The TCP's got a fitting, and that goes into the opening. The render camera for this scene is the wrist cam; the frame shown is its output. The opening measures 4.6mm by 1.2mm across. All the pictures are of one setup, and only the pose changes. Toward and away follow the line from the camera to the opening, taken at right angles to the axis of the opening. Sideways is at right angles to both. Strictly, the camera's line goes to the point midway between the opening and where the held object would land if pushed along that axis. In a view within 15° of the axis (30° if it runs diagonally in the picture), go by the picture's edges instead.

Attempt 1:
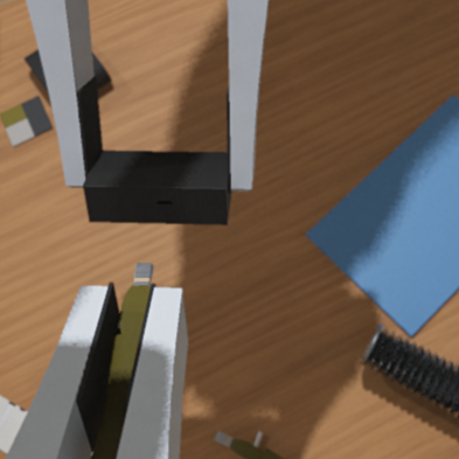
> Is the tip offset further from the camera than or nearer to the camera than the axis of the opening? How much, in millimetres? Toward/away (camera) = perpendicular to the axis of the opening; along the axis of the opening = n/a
Nearer, 2.4 mm
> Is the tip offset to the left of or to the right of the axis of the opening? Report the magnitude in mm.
Left, 0.7 mm
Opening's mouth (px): (164, 202)
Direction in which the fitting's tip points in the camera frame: [0.00, -0.66, 0.76]

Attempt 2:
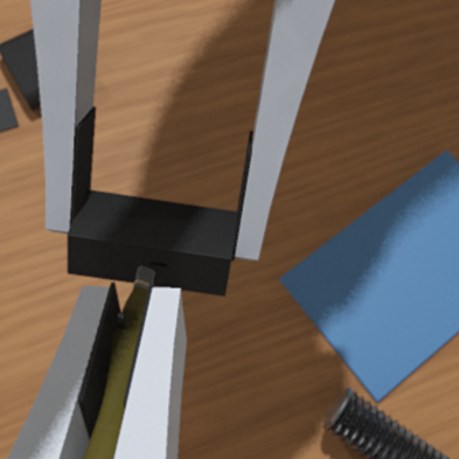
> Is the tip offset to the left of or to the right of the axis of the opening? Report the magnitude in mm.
Left, 2.3 mm
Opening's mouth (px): (158, 264)
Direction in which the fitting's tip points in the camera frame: [0.01, -0.58, 0.81]

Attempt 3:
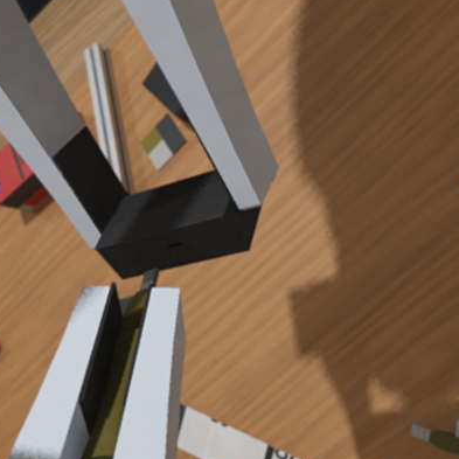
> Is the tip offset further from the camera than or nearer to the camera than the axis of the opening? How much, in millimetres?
Further, 2.9 mm
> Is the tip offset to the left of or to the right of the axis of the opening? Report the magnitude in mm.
Left, 2.8 mm
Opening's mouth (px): (174, 244)
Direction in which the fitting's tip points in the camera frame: [0.05, -0.55, 0.83]

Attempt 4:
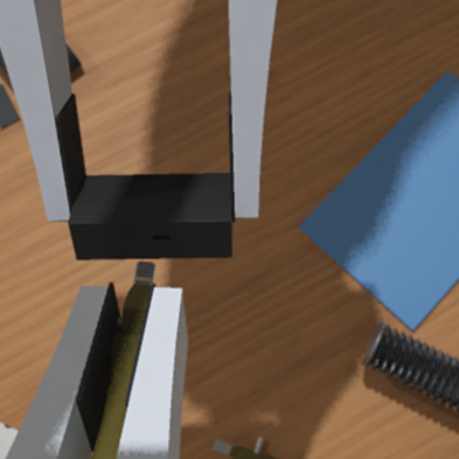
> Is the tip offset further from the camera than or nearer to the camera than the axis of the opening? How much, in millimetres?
Further, 1.5 mm
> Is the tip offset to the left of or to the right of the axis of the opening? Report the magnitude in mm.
Left, 2.6 mm
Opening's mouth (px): (161, 237)
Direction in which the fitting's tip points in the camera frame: [0.01, -0.68, 0.74]

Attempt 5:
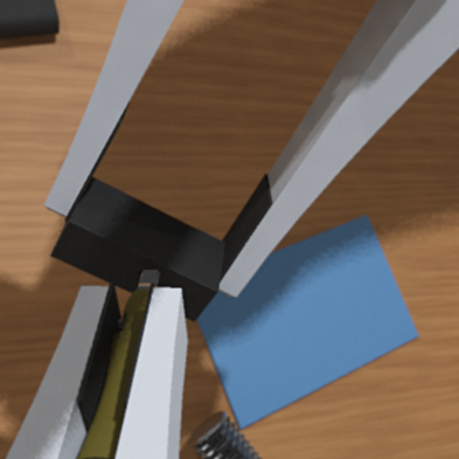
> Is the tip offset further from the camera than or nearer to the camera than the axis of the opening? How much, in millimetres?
Nearer, 2.0 mm
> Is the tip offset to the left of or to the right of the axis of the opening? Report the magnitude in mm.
Right, 0.7 mm
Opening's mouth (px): (146, 275)
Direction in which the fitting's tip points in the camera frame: [0.05, -0.55, 0.83]

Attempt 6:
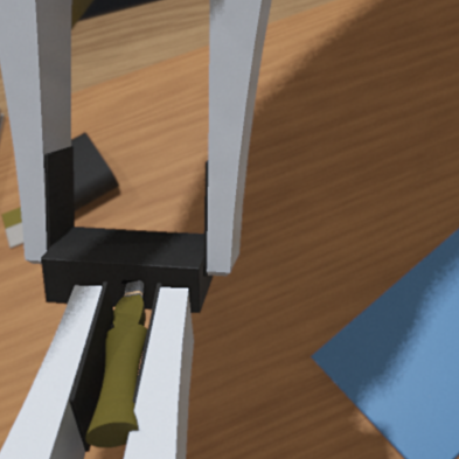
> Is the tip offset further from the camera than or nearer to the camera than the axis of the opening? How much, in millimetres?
Nearer, 1.4 mm
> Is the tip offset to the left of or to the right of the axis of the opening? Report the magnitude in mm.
Right, 1.0 mm
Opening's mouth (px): (129, 282)
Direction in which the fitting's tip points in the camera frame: [-0.09, -0.36, 0.93]
